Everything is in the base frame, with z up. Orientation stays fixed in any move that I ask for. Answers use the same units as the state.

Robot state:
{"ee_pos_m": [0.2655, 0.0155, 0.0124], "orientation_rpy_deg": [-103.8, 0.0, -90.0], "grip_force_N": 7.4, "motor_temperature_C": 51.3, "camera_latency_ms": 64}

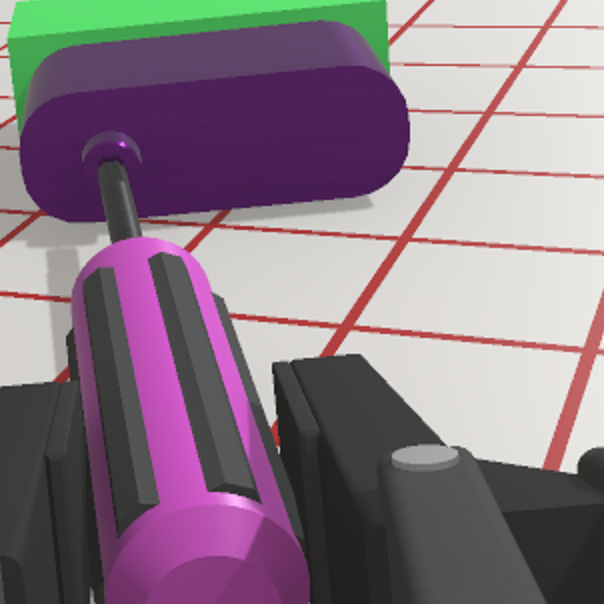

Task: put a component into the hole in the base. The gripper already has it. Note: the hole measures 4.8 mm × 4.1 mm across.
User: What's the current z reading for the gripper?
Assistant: 0.0124
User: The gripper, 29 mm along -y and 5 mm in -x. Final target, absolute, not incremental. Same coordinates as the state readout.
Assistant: [0.2605, -0.0135, 0.0124]
